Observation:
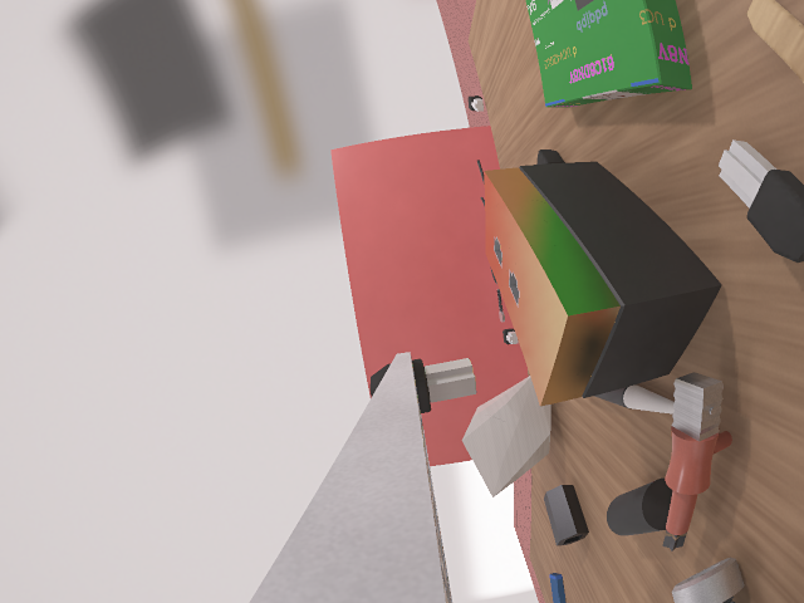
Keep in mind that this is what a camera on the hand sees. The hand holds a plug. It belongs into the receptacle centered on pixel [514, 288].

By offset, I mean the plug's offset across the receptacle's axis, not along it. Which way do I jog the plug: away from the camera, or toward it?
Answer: away
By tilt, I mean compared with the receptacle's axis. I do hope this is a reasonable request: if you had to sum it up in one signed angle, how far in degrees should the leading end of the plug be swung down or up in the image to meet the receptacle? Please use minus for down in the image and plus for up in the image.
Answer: -1.7°
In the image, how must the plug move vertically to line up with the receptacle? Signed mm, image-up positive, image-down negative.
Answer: +28.1 mm
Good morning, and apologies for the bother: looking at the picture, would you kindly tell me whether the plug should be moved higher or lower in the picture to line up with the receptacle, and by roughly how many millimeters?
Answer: Higher, by 28.1 mm
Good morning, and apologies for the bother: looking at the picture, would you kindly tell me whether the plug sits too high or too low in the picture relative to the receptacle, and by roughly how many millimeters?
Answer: Too low, by 28.1 mm
